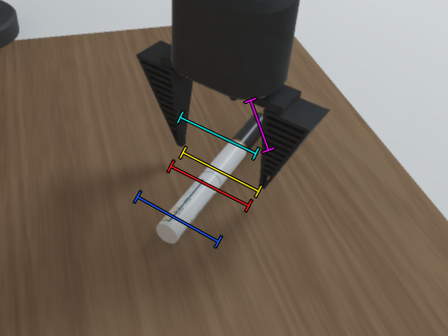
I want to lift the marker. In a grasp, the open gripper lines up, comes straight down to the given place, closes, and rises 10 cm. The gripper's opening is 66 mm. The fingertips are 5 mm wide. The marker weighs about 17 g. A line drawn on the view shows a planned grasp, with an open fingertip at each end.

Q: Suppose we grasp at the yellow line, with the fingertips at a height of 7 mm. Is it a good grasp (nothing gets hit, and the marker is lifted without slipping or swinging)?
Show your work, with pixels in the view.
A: Open fingertips: (183, 152) and (258, 191)
Way in: clear.
The fingers overlap it by 9 mm from their tips.
Width at the pads: 16 mm
Once gripped, the pads press on it about 5° from head-on.
Weight: about 17 g
Center of mass: (219, 170), 0 mm horizontally from the middle of where it's gripped
The pads can hold that.
Answer: Yes
